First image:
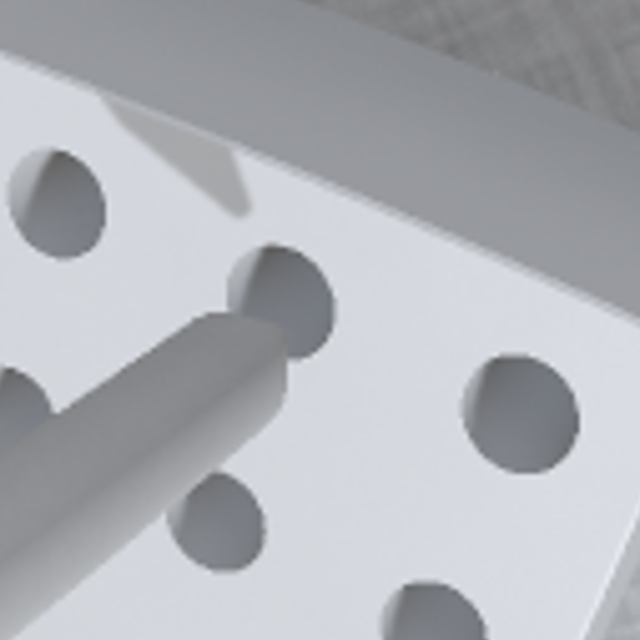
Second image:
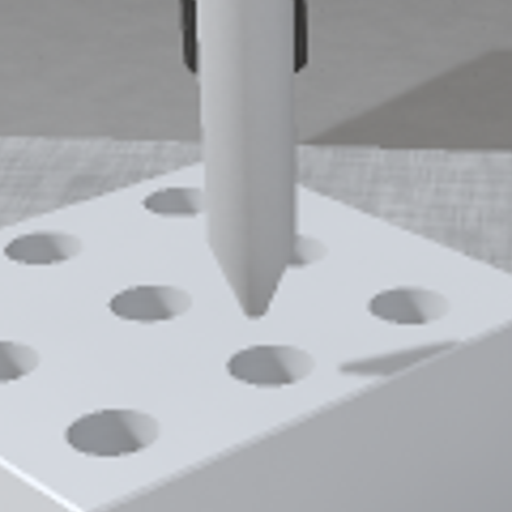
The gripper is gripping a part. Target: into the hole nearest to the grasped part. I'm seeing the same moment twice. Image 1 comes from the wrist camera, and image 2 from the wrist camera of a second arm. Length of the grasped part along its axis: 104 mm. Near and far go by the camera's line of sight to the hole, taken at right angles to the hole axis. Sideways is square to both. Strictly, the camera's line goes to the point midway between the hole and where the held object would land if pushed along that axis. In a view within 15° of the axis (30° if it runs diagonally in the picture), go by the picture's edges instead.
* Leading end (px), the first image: (274, 338)
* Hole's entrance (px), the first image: (279, 303)
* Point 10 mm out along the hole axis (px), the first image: (235, 338)
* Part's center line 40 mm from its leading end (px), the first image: (51, 509)
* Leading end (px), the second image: (254, 312)
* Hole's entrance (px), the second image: (271, 364)
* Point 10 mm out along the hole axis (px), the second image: (268, 293)
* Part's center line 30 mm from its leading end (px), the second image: (247, 76)
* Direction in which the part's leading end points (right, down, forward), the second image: [-0.03, 0.79, 0.61]
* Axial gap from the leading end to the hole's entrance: 9 mm
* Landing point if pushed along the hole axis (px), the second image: (258, 375)
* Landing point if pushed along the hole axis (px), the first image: (311, 307)
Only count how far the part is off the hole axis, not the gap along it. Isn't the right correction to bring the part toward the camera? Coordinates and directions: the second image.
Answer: No
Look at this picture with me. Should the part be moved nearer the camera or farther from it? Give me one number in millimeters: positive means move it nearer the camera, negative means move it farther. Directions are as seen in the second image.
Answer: -3 mm
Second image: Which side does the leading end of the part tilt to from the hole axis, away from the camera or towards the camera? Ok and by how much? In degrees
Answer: Away, 1°
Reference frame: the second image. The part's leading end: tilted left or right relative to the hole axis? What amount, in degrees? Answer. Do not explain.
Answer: Left, 1°
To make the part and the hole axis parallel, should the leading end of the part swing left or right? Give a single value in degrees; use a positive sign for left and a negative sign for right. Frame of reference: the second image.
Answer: -1
